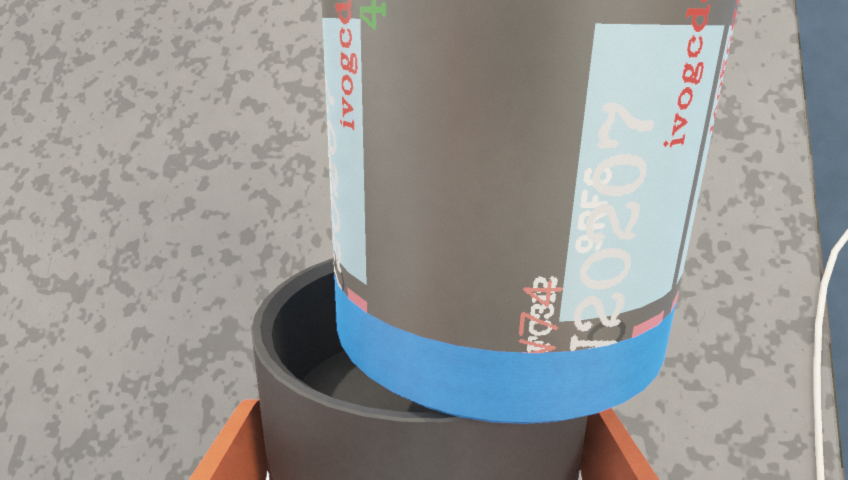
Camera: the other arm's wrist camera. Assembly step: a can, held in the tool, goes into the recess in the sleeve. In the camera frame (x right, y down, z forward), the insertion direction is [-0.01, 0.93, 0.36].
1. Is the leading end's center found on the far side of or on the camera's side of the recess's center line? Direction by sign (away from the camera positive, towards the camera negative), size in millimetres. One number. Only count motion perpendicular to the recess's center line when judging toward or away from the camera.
-7.1
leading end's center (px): (495, 324)
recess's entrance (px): (425, 307)
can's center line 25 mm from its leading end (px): (504, 202)
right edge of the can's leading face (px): (644, 332)
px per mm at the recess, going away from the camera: 2.3
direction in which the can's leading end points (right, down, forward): [-0.02, 0.93, 0.37]
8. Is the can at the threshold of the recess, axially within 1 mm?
yes
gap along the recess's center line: 1.0 mm
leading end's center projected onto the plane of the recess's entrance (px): (495, 328)
